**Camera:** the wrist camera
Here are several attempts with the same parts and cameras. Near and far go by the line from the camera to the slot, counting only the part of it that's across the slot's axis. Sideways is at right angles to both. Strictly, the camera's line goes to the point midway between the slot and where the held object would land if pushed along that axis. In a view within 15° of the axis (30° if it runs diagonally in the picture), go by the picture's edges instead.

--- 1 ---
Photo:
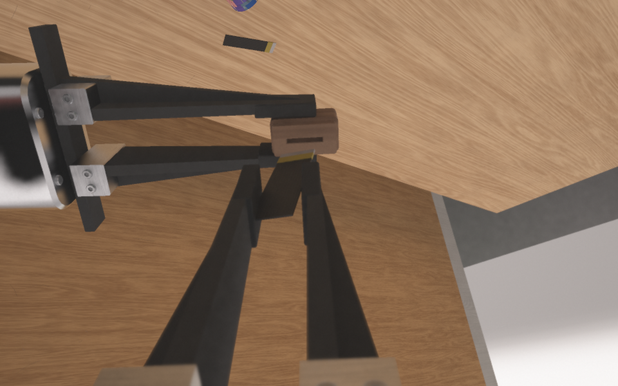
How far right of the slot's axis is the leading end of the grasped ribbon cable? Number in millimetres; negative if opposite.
-3.0
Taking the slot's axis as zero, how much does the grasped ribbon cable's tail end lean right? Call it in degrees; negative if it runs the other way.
-8
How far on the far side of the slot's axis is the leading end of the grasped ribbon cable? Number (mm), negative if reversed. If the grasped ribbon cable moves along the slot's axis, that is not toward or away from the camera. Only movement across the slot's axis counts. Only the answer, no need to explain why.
3.6
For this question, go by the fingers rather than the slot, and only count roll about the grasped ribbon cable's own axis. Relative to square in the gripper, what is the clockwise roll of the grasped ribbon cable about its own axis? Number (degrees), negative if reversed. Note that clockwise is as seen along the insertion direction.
-11
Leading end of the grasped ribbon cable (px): [298, 152]
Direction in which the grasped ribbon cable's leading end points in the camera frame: [0.14, -0.47, 0.87]
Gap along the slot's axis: 8.0 mm

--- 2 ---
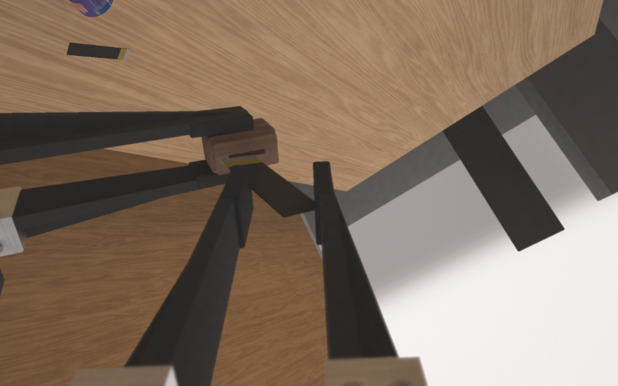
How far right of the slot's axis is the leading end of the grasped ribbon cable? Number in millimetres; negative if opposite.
-5.9
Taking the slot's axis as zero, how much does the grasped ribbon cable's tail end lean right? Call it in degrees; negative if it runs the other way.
9
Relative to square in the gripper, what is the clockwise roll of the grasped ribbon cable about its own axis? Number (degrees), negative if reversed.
7
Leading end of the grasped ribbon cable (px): [236, 158]
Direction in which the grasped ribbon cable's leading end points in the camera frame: [-0.53, -0.39, 0.76]
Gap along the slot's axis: 3.3 mm

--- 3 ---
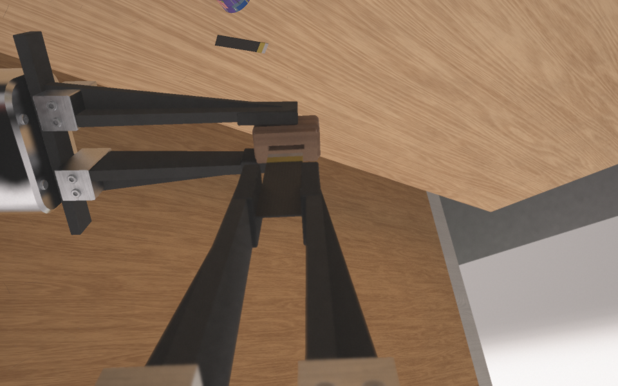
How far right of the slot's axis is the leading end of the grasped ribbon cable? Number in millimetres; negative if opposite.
0.0
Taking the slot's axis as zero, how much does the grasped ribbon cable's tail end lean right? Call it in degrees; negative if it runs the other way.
0
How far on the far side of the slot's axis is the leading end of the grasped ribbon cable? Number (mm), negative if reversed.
0.0
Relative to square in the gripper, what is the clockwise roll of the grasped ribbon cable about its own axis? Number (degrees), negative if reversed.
0
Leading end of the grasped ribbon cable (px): [285, 154]
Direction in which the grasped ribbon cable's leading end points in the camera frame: [-0.01, -0.45, 0.90]
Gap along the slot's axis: 9.3 mm

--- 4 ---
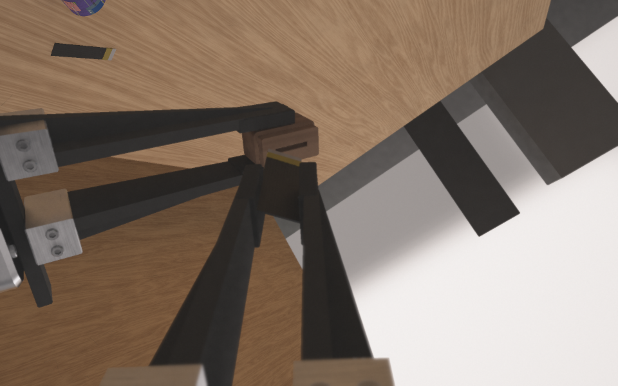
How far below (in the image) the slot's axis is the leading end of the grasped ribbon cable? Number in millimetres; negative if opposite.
4.7
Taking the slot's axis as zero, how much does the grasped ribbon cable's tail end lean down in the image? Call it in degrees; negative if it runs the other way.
18
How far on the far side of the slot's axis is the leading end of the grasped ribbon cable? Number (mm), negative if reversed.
-5.0
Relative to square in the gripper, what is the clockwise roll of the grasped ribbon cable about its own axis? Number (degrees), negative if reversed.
21
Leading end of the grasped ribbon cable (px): [284, 154]
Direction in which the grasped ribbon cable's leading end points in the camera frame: [-0.01, -0.45, 0.90]
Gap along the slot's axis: 6.1 mm

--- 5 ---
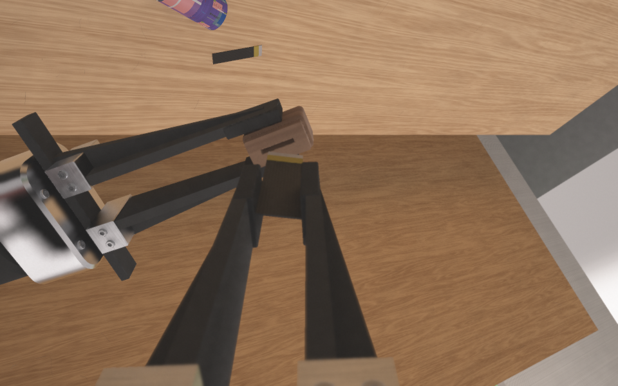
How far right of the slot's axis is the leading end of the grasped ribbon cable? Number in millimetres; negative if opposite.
4.3
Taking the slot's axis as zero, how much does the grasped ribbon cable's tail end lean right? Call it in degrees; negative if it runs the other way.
-1
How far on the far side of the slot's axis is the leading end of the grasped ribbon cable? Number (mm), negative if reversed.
-1.8
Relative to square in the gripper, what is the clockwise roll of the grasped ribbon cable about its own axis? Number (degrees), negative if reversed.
10
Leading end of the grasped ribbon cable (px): [285, 154]
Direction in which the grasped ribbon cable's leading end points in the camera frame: [-0.01, -0.45, 0.90]
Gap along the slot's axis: 13.7 mm
